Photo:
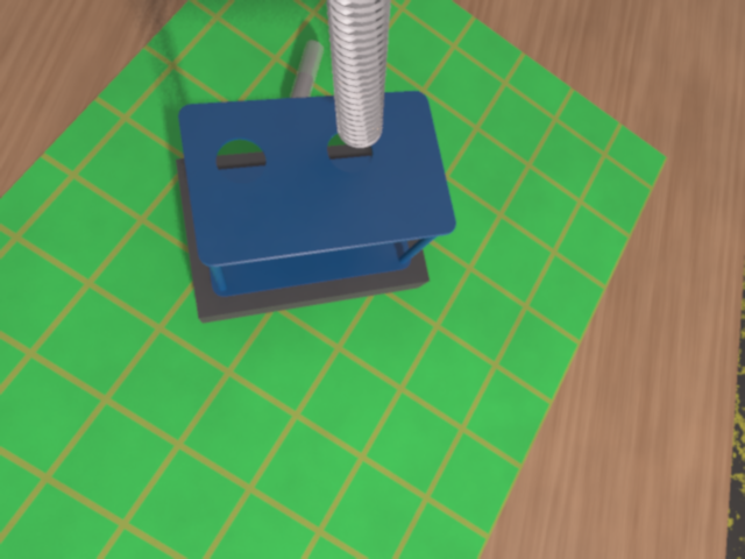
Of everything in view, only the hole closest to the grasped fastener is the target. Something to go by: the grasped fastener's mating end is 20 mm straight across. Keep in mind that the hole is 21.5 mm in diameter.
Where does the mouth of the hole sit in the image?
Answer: (350, 150)

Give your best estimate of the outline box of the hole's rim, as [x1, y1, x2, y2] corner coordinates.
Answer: [327, 129, 372, 172]

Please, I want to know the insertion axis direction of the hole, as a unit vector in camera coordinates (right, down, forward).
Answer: [-0.22, 0.20, 0.95]

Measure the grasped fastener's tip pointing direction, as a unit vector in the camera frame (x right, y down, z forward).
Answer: [-0.02, 0.29, 0.96]

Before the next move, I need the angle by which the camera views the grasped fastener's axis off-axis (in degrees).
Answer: 33°

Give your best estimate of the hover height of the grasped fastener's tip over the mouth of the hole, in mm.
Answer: 14 mm

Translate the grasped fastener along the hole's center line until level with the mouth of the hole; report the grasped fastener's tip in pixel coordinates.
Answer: (353, 143)

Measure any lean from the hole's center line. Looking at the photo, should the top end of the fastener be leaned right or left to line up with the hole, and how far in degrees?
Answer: Right, 13°

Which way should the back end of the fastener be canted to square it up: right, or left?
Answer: It should be canted right.

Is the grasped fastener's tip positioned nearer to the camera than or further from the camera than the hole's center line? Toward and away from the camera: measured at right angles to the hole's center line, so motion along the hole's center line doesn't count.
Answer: Further
